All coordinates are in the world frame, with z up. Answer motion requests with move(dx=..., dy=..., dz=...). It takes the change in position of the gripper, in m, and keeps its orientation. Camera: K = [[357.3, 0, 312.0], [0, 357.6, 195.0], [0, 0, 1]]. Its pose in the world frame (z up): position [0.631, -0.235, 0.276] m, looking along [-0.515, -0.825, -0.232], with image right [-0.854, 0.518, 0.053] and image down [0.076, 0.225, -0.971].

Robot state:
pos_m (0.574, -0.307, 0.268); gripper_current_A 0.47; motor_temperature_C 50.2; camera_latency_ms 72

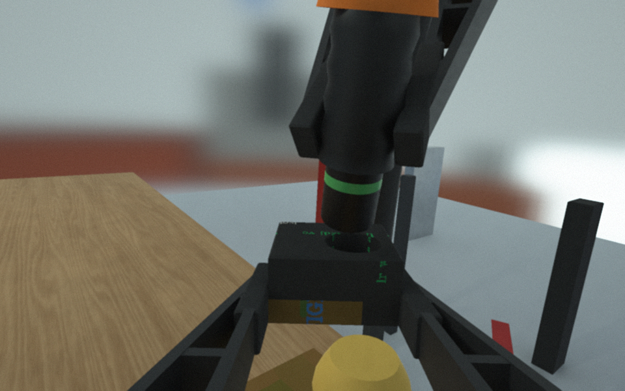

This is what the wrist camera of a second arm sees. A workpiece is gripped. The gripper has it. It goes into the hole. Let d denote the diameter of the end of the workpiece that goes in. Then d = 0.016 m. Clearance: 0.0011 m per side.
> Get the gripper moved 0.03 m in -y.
move(dx=0.000, dy=-0.030, dz=0.000)

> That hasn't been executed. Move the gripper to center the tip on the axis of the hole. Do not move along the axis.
move(dx=-0.007, dy=-0.005, dz=0.000)
